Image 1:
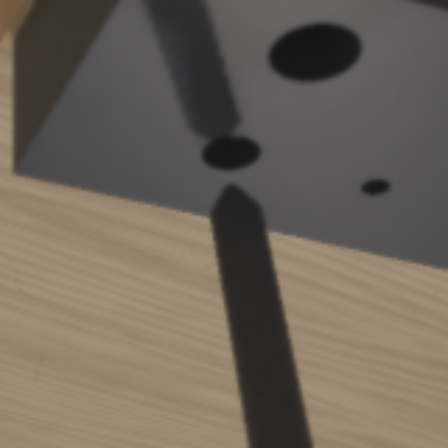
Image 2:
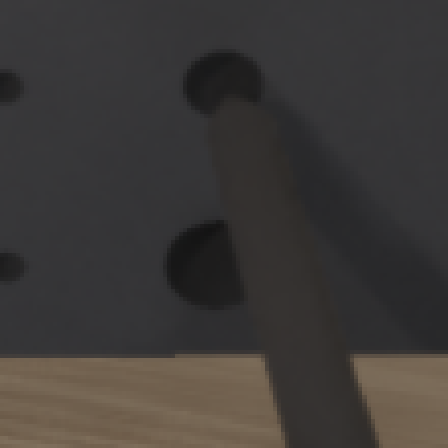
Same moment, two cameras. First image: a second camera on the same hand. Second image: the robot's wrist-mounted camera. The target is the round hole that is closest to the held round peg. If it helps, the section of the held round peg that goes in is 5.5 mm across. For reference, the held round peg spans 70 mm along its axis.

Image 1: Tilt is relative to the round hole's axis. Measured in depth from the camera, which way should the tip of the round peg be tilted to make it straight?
Toward the camera
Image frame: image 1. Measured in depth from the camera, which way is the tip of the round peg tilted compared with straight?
Away from the camera
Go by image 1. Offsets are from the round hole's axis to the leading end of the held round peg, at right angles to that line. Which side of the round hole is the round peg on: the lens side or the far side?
the far side
